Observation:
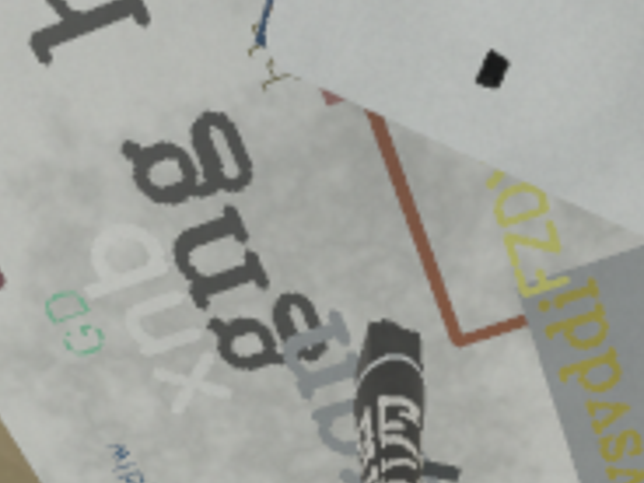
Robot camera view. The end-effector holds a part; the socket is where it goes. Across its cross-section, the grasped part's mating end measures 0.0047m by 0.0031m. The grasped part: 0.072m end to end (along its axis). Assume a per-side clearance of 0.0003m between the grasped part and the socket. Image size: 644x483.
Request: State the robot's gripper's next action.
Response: Roll the part 10° clockwise, as seen from its tail end. Shift the part 17.4 mm right and 27.6 mm towards the camera. Then push it straight in.
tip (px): [387, 334]
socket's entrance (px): [493, 70]
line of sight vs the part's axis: 26°
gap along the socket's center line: 23.5 mm
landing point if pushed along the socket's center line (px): [388, 262]
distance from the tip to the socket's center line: 32.6 mm
